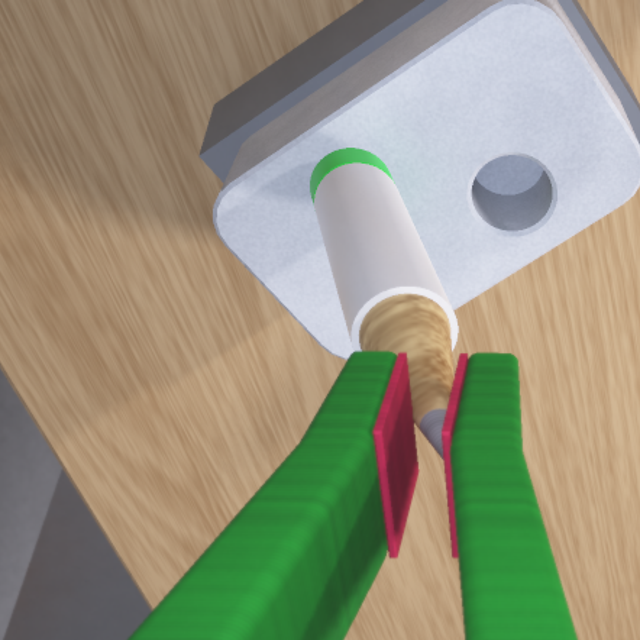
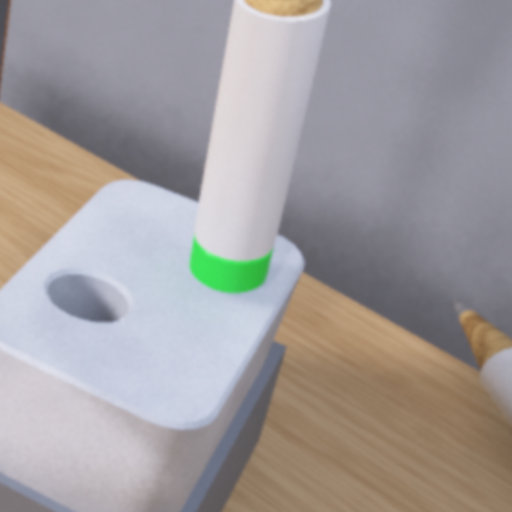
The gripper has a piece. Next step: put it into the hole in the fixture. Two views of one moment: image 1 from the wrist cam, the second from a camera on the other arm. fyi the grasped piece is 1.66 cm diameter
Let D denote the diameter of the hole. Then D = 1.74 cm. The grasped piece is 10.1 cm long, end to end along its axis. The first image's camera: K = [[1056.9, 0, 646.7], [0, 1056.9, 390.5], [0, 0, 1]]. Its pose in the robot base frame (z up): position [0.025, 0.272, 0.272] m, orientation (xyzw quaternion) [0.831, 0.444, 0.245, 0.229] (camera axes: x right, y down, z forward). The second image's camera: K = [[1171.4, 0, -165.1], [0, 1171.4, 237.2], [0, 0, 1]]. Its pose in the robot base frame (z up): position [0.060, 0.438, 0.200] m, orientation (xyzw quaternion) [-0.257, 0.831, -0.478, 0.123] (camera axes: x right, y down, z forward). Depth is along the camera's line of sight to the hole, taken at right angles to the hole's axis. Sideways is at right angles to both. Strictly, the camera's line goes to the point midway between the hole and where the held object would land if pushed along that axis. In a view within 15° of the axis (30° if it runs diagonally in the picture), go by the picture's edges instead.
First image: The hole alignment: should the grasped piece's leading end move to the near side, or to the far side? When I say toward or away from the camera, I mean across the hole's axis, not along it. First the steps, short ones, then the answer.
The first image: leading end at [351, 185], hole at [512, 195]
The second image: leading end at [227, 271], hole at [88, 294]
Let g be the gap along the axis, d the offset away from the first image's camera, and s the offset to the right in the first image
s ≈ -33.3 mm
In the first image it looks -5.8 mm out along the axis: 0.38 g + 0.91 d + 0.17 s = -5.8
In the second image it looks 13.4 mm out along the axis: 0.83 g + 0.43 d - 0.34 s = 13.4
Solving: g = 3.3 mm, d = -1.5 mm
Answer: far side
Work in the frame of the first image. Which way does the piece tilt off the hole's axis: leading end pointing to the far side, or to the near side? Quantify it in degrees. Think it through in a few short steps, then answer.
If it were straight, the piece would be seen about 22° from end-on
It's seen about 21° from end-on
Its rear end leans 22 - 21 = 1° to the near side, so its leading end points to the far side
Answer: far side, 1 degree
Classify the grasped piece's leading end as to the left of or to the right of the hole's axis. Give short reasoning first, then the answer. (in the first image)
Leading end at [351, 185], hole at [512, 195]
Gap along the axis ≈ 3.2 mm
Pushed straight in, it lands at [352, 179]
Its miss has a component of 160.7 px left
Scale that way ≈ 4.82 px/mm
Offset = 160.7 / 4.82 = 33.3 mm
Answer: left
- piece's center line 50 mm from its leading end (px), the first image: [389, 289]
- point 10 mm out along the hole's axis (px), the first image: [515, 214]
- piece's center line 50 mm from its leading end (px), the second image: [267, 75]
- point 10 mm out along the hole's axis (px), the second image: [100, 256]
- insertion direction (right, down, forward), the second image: [-0.12, 0.83, 0.55]
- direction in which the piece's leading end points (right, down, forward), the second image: [0.06, 0.78, 0.63]
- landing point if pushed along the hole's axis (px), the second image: [222, 283]
